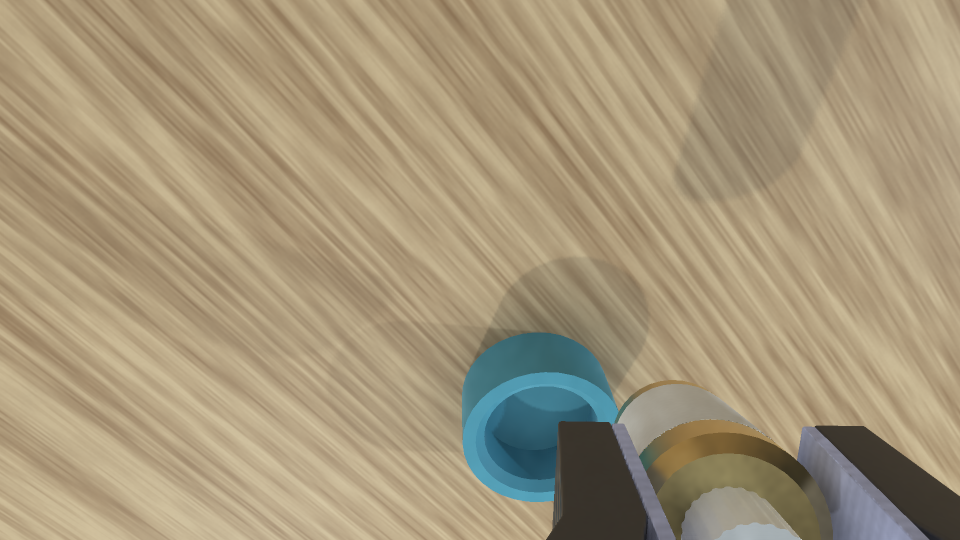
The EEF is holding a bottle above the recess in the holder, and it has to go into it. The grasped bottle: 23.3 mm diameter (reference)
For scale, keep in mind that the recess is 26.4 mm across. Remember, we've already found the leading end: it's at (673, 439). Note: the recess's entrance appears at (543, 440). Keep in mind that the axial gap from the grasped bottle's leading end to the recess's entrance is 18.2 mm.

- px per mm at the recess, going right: 4.4
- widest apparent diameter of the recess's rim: 117 px
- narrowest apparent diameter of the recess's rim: 93 px

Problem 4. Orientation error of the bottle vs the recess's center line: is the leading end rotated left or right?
right

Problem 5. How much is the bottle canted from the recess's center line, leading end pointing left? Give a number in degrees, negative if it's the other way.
-2
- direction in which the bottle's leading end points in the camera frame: [0.15, 0.03, 0.99]
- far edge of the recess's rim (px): (558, 483)
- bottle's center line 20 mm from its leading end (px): (690, 467)

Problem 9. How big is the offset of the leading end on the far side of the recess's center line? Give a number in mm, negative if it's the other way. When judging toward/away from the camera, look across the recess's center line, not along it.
-6

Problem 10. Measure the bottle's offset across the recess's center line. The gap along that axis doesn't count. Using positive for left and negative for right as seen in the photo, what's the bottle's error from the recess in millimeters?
-26 mm

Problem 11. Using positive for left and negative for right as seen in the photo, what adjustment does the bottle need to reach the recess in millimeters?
+26 mm
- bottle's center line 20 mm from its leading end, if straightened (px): (710, 518)

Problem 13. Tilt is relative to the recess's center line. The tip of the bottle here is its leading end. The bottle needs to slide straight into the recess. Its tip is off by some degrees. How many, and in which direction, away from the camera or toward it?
28 degrees, away from the camera.

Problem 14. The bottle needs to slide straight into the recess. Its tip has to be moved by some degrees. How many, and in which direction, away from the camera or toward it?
28 degrees, toward the camera.
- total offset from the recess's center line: 26 mm
